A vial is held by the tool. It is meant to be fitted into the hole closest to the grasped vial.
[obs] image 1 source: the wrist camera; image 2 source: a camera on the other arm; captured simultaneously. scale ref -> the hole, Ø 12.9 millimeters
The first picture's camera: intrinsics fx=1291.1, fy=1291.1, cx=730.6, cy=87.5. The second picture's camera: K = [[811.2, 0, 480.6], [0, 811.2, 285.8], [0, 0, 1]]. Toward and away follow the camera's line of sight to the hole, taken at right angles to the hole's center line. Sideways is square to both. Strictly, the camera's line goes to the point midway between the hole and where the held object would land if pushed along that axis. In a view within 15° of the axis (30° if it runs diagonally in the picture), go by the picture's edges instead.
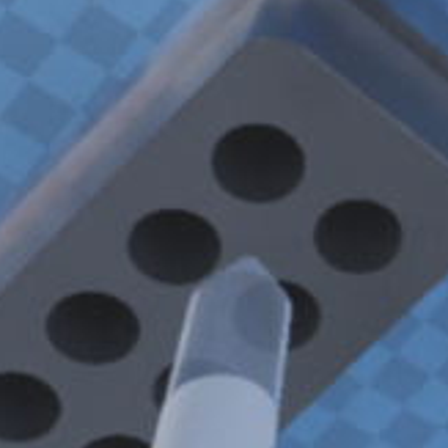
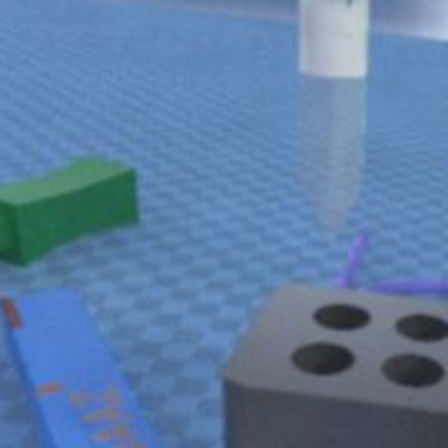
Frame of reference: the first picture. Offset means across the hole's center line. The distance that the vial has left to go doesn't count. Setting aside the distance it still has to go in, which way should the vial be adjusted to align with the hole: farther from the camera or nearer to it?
Nearer
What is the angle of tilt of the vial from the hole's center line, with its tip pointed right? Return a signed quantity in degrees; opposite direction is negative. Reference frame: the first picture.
-3
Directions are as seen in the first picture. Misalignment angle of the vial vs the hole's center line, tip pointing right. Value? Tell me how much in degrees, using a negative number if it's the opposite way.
-3
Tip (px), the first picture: (248, 266)
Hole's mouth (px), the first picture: (258, 163)
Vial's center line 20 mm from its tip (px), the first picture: (231, 359)
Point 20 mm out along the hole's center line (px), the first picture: (235, 233)
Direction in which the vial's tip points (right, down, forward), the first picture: [-0.23, -0.40, 0.89]
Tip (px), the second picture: (330, 236)
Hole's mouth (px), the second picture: (323, 358)
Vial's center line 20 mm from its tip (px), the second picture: (332, 132)
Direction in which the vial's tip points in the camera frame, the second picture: [-0.09, 0.92, 0.39]
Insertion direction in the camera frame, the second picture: [-0.12, 0.90, 0.43]
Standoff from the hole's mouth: 25.5 mm
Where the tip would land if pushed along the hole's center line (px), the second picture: (325, 351)
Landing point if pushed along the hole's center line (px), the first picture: (275, 174)
